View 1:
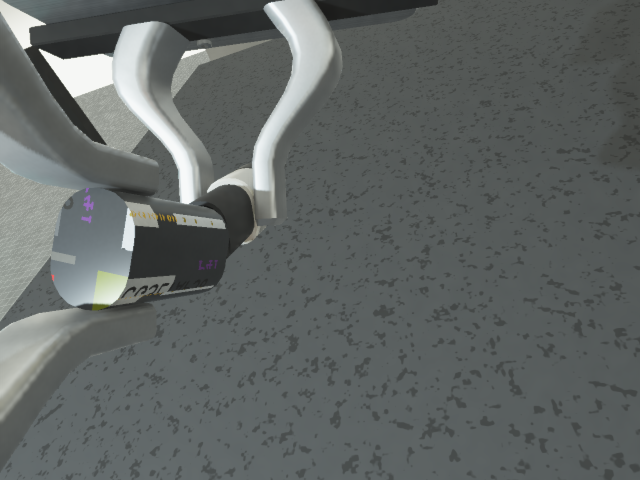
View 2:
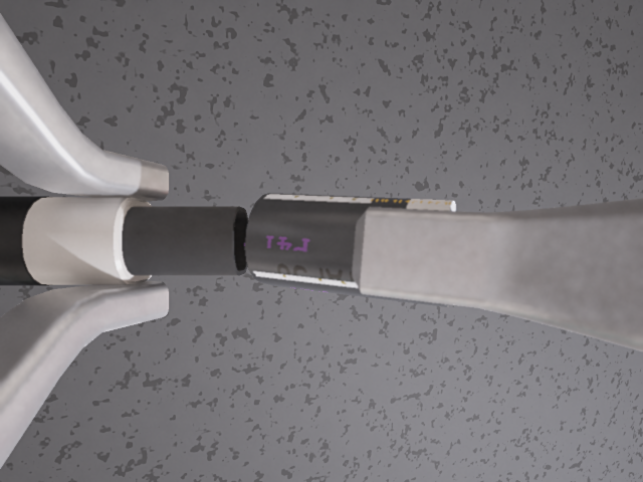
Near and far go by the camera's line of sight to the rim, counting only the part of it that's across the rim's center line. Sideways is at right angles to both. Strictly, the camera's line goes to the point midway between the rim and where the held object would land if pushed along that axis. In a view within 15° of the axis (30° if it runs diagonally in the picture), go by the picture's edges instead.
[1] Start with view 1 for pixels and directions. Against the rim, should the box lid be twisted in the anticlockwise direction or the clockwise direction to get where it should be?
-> anticlockwise
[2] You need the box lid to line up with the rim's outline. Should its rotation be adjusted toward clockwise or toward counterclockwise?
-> It should be adjusted toward counterclockwise.
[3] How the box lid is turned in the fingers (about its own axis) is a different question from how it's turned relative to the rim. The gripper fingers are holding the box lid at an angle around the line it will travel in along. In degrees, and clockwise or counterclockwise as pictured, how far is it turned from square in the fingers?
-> 9 degrees, clockwise
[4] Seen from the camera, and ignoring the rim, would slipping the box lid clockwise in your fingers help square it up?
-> No
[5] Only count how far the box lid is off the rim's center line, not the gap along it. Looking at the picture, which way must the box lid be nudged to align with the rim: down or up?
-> Up
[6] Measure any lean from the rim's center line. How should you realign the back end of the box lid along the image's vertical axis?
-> Tilt it down
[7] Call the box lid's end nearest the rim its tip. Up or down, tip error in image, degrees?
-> Down 20°
